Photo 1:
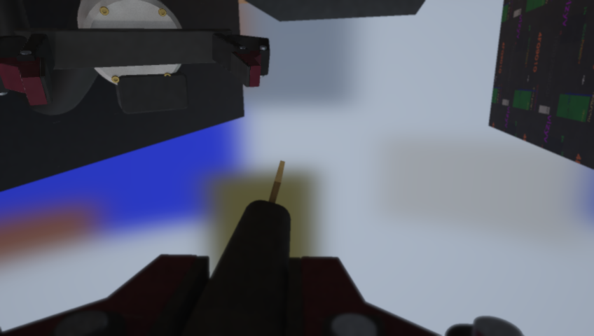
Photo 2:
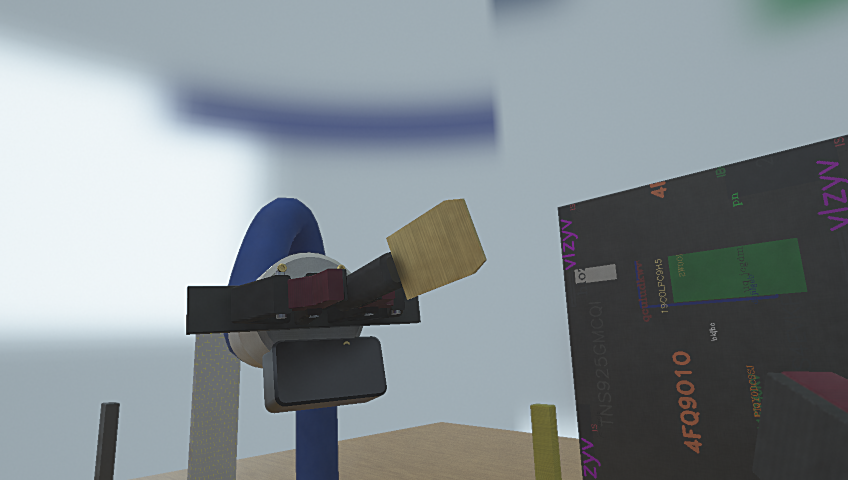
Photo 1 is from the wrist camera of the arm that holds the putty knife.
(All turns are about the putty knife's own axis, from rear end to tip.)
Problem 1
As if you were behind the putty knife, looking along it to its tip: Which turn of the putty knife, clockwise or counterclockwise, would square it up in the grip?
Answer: counterclockwise
